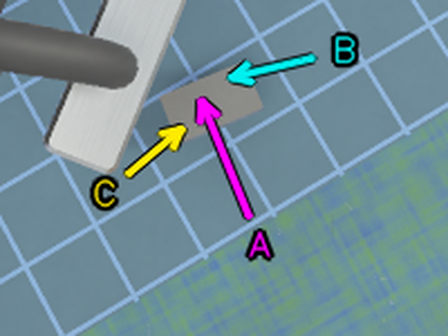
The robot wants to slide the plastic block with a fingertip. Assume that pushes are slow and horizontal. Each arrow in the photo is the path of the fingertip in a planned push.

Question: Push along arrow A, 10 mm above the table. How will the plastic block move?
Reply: It slides, and turns clockwise by about 35° (seen from above).
